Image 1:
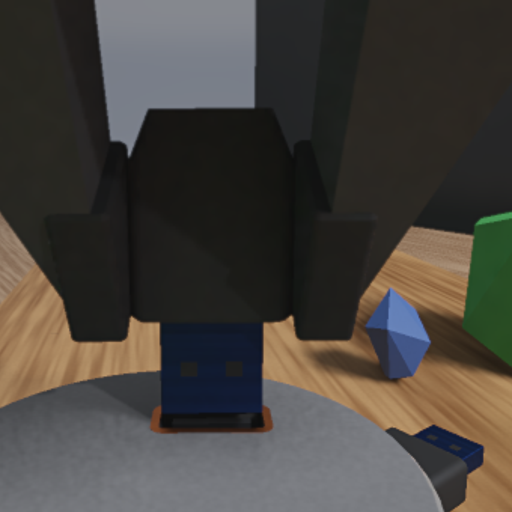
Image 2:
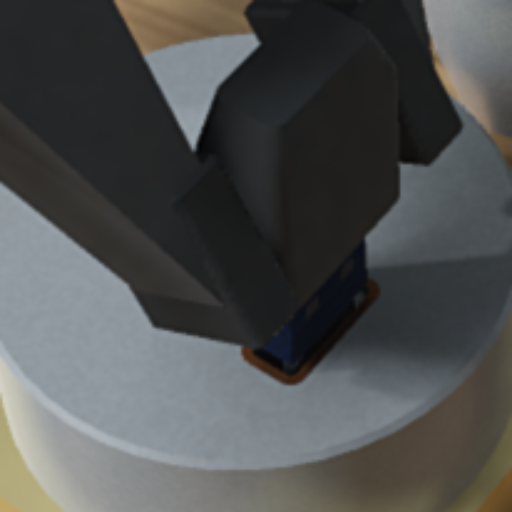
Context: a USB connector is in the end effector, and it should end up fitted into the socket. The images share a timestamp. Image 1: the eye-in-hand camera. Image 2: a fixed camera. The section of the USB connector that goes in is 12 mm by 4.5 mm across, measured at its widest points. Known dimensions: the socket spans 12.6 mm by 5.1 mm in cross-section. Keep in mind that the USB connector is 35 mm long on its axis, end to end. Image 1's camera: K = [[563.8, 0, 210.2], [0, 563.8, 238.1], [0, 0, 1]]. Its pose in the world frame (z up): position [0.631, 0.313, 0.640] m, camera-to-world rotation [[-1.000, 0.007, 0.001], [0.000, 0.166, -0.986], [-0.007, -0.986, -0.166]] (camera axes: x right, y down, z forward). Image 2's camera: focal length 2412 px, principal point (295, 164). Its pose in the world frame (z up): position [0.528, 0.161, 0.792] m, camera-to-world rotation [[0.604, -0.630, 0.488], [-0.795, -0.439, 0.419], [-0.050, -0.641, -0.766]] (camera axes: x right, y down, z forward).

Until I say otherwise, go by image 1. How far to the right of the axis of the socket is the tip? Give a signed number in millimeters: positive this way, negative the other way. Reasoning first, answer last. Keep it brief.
Tip at (211, 406), socket at (211, 418)
Gap along the axis ≈ 1.4 mm
Pushed straight in, it lands at (212, 417)
Its miss has a component of 0.4 px right
Scale that way ≈ 8.19 px/mm
Offset = 0.4 / 8.19 = 0.0 mm
=> 0.0
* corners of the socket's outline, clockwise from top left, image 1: (161, 408), (261, 408), (265, 428), (158, 429)
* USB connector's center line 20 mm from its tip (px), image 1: (211, 244)
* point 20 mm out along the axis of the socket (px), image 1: (210, 257)
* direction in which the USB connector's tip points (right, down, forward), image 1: [0.01, 0.99, 0.17]
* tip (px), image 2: (312, 313)
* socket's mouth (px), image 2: (311, 321)
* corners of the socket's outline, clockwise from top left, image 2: (329, 265), (372, 289), (292, 378), (249, 352)
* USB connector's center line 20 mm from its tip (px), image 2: (302, 179)
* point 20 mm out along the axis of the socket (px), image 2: (301, 187)
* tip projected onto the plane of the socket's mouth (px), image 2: (313, 322)
